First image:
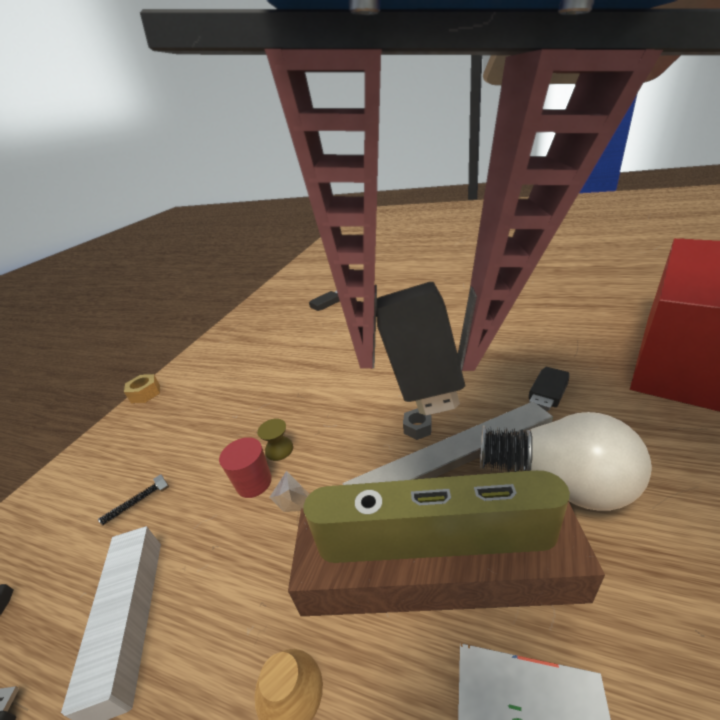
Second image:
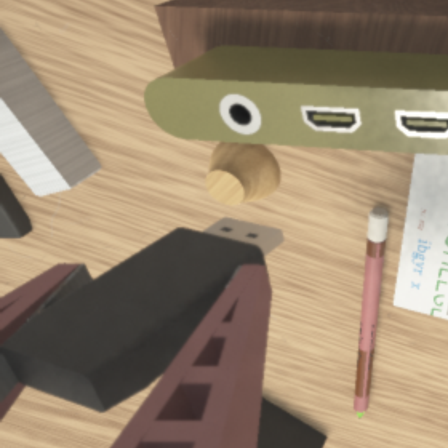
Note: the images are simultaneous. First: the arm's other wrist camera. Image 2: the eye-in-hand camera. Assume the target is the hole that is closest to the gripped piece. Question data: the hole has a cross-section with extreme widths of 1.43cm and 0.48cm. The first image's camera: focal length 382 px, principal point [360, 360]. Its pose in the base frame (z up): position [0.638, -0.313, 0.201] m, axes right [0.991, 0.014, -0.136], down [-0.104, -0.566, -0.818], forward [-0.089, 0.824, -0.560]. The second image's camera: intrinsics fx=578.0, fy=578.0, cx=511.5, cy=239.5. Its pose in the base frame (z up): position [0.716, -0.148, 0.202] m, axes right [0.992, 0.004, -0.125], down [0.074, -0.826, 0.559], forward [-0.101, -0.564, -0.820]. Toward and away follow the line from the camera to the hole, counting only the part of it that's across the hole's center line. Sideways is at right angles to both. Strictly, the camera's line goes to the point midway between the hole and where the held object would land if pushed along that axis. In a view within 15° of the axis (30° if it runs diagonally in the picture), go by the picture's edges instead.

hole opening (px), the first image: [431, 497]
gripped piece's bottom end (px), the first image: [439, 408]
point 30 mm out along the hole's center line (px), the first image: [428, 448]
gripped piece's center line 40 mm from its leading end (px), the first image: [408, 306]
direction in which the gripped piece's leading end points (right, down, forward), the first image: [0.33, 0.80, 0.50]
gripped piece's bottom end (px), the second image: [256, 231]
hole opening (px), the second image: [331, 119]
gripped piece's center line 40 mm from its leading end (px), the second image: [76, 361]
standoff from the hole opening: 53 mm
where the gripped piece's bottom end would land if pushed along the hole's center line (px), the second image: [347, 129]
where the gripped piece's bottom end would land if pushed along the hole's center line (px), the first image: [441, 501]
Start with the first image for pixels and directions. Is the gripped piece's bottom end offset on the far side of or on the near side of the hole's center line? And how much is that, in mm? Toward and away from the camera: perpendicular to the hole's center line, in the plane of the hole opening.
near side, 2 mm
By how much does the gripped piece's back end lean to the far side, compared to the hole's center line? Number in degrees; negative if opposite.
0.9
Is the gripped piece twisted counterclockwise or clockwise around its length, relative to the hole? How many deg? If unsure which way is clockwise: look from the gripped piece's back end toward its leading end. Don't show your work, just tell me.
clockwise, 1.3°
